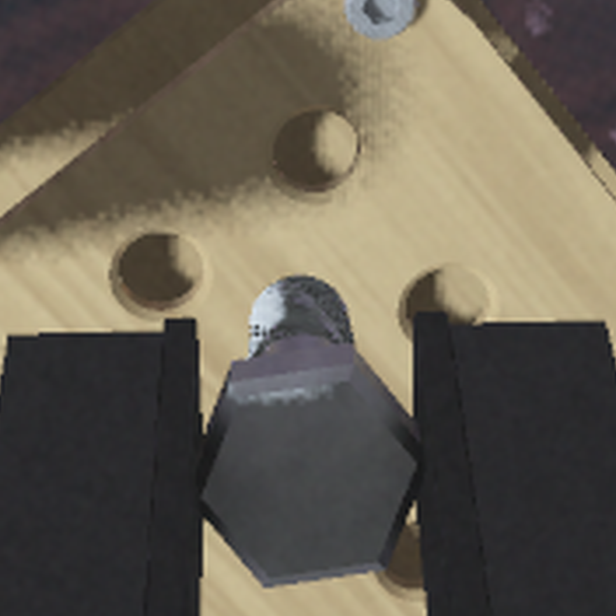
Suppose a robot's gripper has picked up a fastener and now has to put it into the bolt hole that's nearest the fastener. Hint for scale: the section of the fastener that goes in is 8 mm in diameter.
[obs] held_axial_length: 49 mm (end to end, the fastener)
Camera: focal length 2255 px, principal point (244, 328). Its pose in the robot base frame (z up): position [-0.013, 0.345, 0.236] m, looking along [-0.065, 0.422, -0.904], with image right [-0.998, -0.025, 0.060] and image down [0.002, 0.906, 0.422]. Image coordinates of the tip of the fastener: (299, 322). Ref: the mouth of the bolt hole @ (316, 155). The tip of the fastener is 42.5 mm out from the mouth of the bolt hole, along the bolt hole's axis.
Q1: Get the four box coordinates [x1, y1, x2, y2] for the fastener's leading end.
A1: [251, 274, 348, 369]
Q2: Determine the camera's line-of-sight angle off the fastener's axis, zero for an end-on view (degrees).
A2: 11
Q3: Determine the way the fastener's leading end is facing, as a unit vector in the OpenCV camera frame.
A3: [0.01, -0.19, 0.98]
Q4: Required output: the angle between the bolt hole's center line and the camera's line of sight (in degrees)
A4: 21
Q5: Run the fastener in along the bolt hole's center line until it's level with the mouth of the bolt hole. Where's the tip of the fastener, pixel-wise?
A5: (263, 136)
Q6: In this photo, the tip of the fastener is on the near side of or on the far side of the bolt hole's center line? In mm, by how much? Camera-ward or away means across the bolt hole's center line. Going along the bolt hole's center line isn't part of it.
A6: 3.1 mm to the near side
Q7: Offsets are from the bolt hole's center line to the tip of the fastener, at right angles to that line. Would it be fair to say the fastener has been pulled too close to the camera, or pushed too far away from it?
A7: pulled
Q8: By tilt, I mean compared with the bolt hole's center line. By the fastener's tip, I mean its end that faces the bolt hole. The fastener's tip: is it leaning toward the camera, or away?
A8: away
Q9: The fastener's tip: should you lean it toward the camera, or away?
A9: toward
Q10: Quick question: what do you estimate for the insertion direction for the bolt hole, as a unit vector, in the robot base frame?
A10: [0.00, 0.00, -1.00]
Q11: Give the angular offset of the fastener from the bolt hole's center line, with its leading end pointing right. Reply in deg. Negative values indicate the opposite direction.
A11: +1
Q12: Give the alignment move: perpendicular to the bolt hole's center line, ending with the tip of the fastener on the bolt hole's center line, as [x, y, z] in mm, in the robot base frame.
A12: [-5.2, 1.9, 0.0]
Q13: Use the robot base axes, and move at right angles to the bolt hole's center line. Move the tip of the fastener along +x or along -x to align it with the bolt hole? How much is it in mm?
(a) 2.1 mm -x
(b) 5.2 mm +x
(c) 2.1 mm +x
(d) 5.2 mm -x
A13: d
